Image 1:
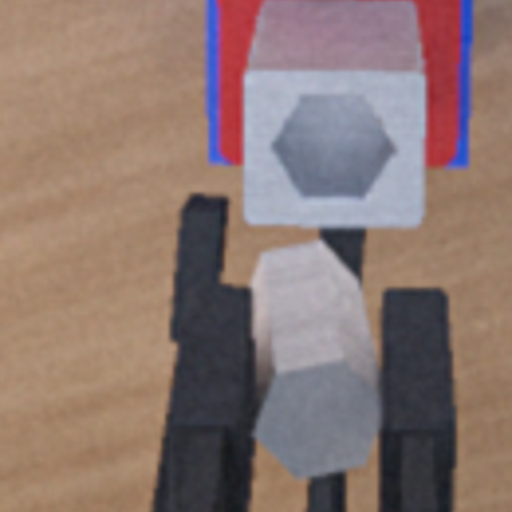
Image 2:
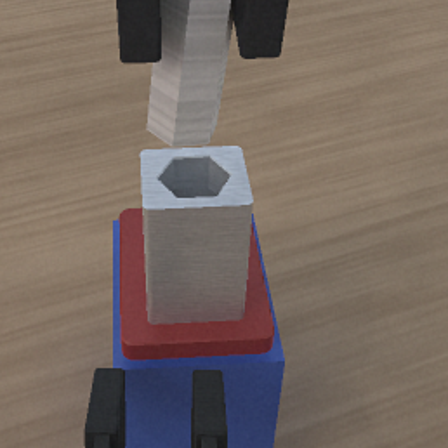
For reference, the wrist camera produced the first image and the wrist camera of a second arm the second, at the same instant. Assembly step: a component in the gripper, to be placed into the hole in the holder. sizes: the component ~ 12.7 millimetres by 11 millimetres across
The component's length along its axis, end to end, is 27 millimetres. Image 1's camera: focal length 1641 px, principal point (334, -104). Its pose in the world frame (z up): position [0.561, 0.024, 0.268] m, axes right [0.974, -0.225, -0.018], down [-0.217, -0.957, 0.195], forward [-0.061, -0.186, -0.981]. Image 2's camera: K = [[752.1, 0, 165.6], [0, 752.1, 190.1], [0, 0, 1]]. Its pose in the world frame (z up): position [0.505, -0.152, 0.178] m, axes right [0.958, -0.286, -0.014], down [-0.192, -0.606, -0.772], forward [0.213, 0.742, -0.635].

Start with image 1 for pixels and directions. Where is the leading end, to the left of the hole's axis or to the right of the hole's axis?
left
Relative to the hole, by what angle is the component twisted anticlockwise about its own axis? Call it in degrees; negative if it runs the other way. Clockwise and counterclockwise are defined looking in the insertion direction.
11
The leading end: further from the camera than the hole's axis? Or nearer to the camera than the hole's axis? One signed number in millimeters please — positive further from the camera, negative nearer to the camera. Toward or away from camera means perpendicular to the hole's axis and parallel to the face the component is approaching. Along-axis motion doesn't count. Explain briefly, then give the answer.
Image 1: leading end at (300, 293), hole at (333, 149)
Image 2: leading end at (182, 127), hole at (194, 175)
Let g be the gap along the axis, d the offset away from image 1's camera, and s the offset to the right in image 1
s ≈ -2.6 mm
In image 1 it looks 15.5 mm out along the axis: 0.34 g + 0.94 d + 0.02 s = 15.5
In image 2 it looks 8.5 mm out along the axis: 0.78 g - 0.62 d + 0.02 s = 8.5
Solving: g = 18.7 mm, d = 9.8 mm
So: 9.8
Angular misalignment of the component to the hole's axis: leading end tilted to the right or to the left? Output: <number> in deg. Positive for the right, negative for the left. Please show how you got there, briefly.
Leading end at (300, 293)
20 mm back along its center line: (315, 384)
If it were straight, that would be at (293, 383)
The difference has a component of 21.9 px to the right
At about 10.43 px/mm, that's 21.9 / 10.43 = 2.1 mm
Its back end leans asin(2.1 / 20) = 6° that way, so its leading end points to the left
So: -6
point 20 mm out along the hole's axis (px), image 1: (330, 214)
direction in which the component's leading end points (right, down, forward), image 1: [-0.09, -0.20, 0.98]
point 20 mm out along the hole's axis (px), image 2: (195, 90)
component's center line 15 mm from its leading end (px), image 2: (191, 50)
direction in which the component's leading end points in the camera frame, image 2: [-0.09, 0.77, 0.63]
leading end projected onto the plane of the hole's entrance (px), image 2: (182, 208)
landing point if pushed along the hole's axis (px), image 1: (306, 225)
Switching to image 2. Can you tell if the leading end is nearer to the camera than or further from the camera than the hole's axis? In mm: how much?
nearer, 9.8 mm
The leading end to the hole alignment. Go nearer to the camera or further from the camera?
further
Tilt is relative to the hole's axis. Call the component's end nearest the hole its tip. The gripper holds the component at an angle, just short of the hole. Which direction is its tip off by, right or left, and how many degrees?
Left, 6 degrees
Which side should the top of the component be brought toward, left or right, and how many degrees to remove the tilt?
Left, 6°
